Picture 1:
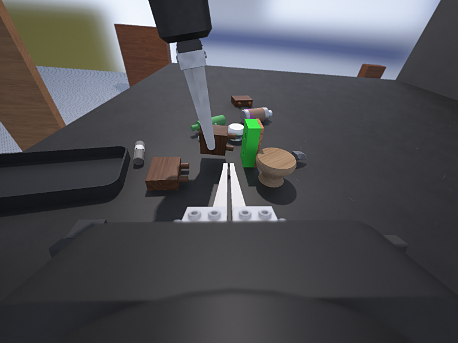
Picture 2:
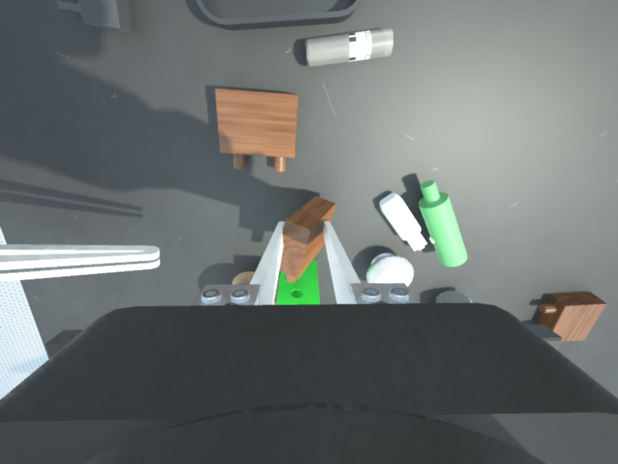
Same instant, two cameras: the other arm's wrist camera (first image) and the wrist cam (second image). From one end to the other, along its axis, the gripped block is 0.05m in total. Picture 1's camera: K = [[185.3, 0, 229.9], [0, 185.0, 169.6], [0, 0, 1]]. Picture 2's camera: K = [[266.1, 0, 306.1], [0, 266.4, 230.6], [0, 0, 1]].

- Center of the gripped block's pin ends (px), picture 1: (234, 142)
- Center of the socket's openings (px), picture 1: (243, 144)
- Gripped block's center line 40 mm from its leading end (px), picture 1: (207, 140)
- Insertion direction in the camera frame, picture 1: [0.99, -0.01, 0.12]
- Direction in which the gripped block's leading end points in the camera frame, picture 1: [0.99, 0.09, 0.06]
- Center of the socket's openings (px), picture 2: (297, 281)
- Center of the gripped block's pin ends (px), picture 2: (298, 268)
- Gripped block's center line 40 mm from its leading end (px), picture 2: (310, 223)
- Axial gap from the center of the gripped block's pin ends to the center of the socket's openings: 14.4 mm
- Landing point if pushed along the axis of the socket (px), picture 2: (297, 283)
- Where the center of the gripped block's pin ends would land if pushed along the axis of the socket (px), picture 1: (244, 142)
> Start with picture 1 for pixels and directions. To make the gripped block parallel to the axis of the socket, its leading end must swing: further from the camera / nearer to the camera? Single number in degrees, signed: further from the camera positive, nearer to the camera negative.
+4
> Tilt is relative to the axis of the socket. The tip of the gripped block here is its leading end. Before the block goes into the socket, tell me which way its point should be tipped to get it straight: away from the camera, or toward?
Away
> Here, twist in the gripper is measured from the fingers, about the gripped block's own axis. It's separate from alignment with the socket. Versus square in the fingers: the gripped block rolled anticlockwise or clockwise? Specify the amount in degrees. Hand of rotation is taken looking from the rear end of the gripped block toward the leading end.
Clockwise, 24°
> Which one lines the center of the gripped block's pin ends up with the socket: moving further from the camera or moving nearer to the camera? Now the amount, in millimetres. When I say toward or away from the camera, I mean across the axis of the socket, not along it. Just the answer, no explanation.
Further, 1.6 mm
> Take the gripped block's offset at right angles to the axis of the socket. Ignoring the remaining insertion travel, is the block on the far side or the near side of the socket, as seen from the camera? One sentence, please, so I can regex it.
It is on the near side.
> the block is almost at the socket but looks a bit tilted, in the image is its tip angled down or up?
its tip is angled down.
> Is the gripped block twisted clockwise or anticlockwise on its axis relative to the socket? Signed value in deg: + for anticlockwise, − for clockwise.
-24
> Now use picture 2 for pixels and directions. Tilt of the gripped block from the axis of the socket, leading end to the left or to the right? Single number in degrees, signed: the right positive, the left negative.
-6
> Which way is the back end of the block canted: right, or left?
It's canted right.
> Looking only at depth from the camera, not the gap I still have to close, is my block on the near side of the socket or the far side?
It's on the near side.
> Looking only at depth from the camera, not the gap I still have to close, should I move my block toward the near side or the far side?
Toward the far side.
